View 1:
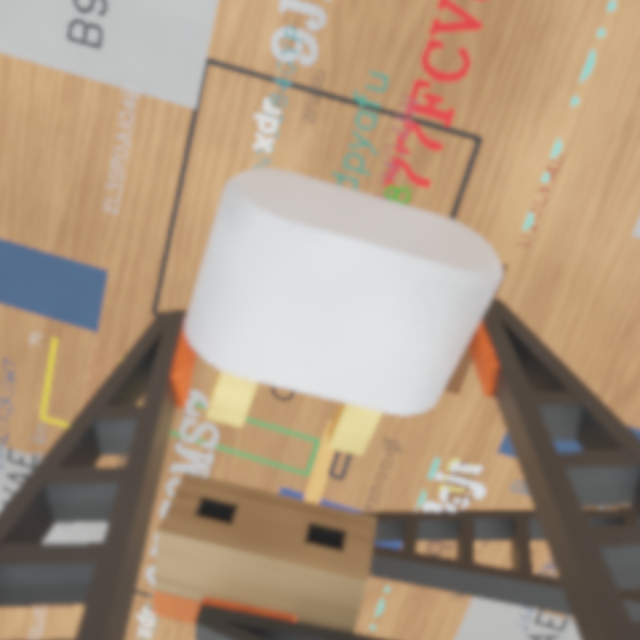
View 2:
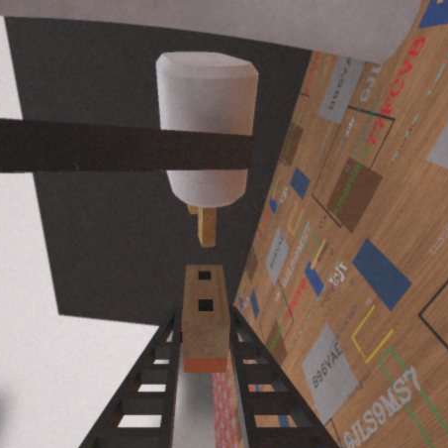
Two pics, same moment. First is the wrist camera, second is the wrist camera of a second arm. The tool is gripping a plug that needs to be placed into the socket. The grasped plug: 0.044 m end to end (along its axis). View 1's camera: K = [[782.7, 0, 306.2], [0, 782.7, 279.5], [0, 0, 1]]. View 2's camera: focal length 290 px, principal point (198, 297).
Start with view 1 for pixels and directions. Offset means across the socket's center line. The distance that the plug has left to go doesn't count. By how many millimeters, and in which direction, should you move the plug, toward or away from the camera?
2.1 mm away from the camera

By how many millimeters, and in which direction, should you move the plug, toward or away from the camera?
2.1 mm away from the camera

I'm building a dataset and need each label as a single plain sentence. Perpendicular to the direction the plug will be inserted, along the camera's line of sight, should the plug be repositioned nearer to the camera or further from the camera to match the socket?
It should be repositioned further from the camera.

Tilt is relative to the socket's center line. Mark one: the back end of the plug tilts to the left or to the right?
right

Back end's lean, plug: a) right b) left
a

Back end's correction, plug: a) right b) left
b

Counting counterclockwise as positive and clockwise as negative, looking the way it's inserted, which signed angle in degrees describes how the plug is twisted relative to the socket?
10.8°
